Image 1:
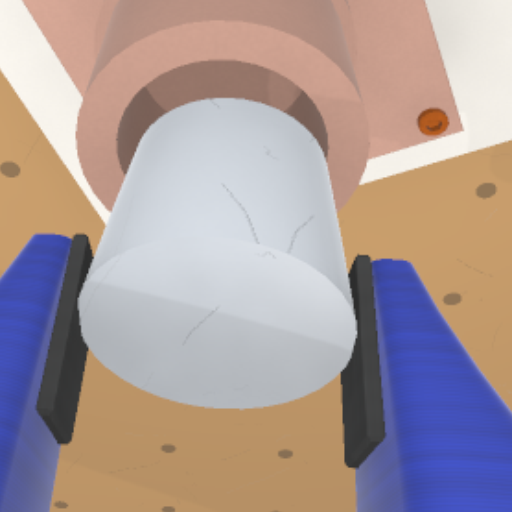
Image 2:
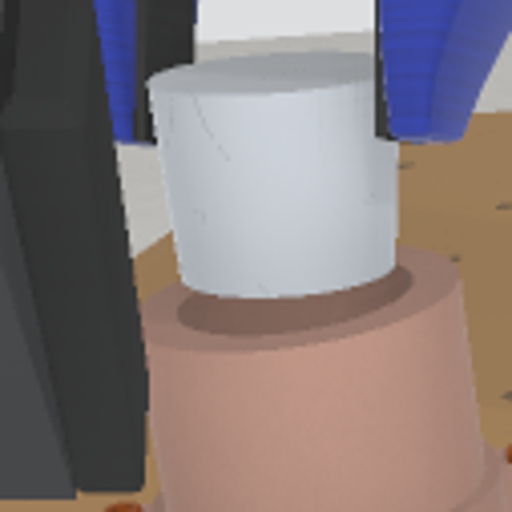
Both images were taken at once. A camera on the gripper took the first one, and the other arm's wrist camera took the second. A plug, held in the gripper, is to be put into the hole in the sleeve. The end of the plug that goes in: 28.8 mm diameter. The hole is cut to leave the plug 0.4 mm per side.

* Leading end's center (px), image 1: [230, 174]
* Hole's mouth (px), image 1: [222, 150]
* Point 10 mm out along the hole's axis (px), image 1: [220, 199]
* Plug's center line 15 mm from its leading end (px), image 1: [221, 262]
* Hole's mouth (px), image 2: [294, 295]
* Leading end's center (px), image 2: [288, 268]
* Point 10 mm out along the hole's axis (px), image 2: [282, 217]
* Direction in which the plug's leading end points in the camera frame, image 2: [0.07, 0.95, 0.29]
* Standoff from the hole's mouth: 2.8 mm
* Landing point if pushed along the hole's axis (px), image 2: [291, 290]
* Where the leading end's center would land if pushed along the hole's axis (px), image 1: [230, 162]
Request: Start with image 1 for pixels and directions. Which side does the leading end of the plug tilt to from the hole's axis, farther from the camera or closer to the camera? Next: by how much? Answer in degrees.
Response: 4° closer
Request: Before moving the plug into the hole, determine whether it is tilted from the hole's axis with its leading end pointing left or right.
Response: Right
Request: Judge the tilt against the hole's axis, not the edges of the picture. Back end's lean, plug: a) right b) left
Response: b
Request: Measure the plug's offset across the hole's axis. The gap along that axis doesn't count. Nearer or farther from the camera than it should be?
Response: farther
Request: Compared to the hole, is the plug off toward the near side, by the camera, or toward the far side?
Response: Toward the far side, 2.0 mm.
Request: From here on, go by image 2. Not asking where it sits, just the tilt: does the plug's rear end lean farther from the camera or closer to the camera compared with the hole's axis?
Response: Farther
